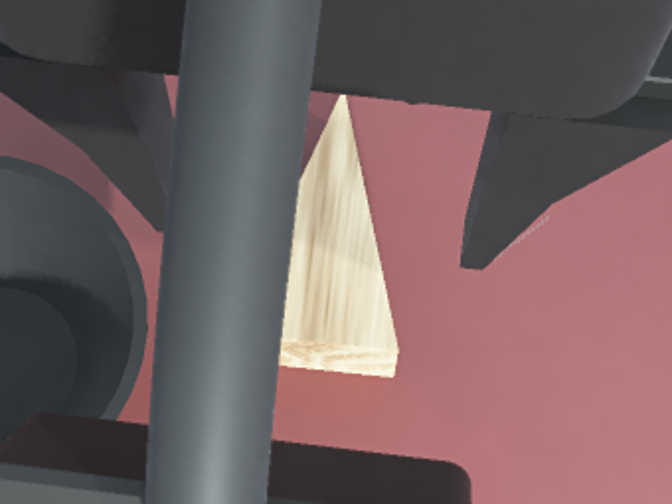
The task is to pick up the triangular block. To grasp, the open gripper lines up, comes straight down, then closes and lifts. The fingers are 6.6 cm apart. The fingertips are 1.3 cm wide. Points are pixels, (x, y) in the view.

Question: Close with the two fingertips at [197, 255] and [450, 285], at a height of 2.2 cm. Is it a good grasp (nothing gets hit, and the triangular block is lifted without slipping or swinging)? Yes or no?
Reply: Yes
